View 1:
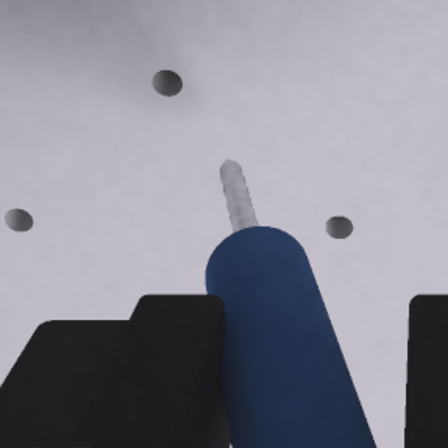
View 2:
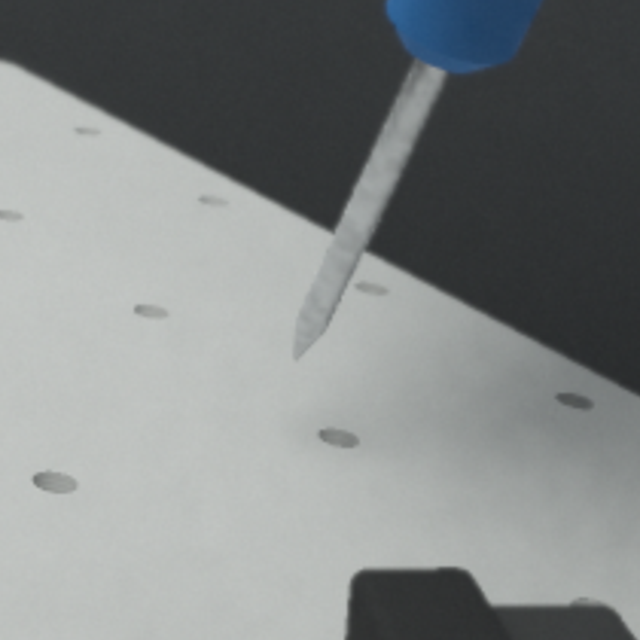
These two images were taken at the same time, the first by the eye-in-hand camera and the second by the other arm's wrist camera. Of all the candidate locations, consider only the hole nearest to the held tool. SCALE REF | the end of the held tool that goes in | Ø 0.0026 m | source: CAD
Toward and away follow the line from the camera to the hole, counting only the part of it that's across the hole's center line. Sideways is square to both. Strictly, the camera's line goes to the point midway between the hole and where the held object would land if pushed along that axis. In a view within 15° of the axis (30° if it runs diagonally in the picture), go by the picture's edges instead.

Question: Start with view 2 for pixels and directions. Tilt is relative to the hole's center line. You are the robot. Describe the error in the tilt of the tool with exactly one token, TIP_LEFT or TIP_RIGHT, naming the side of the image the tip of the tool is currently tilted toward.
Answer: TIP_LEFT

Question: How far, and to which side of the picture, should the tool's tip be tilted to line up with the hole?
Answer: 12° to the right

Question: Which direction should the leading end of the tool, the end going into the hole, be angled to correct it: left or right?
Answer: right

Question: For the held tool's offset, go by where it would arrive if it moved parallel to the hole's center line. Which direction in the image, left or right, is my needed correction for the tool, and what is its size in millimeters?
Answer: Right, 4.8 mm

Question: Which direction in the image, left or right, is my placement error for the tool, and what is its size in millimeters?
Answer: Left, 4.8 mm

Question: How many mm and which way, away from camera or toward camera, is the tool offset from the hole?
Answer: 8.3 mm toward the camera.

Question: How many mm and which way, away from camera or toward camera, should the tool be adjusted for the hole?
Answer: 8.3 mm away from the camera.

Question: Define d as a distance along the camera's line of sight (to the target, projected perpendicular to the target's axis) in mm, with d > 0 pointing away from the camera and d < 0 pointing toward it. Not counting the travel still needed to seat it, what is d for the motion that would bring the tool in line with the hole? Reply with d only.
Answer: 8.3

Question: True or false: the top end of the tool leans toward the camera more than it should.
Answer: True

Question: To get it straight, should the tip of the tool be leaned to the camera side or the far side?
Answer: Lean it 14° to the camera side.

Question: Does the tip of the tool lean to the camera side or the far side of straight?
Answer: It leans to the far side, by 14°.
